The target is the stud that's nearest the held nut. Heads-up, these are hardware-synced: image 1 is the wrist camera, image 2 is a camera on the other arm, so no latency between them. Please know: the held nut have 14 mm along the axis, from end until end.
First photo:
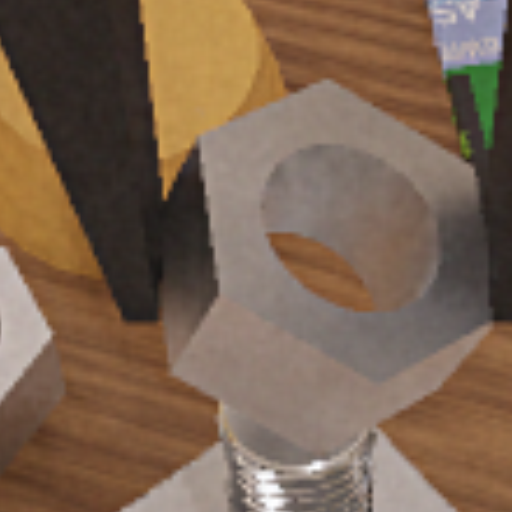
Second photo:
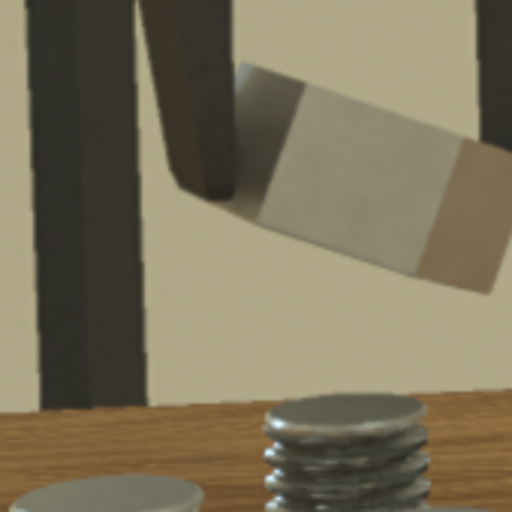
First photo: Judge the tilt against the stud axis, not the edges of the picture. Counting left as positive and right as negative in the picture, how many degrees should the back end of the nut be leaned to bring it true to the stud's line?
21.6°
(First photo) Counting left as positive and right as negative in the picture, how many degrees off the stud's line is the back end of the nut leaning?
-21.6°
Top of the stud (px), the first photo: (297, 401)
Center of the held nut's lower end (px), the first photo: (295, 310)
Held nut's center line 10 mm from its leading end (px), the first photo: (336, 250)
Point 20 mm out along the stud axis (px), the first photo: (294, 282)
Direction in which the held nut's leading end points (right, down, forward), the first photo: [-0.37, 0.33, 0.87]
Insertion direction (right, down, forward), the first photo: [0.00, 0.38, 0.93]
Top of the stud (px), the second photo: (346, 408)
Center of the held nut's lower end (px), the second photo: (342, 246)
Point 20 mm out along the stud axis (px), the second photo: (340, 201)
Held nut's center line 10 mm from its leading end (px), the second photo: (377, 147)
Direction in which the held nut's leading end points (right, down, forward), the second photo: [-0.32, 0.94, -0.09]
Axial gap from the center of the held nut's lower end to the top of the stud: 16 mm
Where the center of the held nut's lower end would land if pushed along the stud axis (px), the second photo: (346, 408)
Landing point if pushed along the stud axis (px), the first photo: (297, 401)
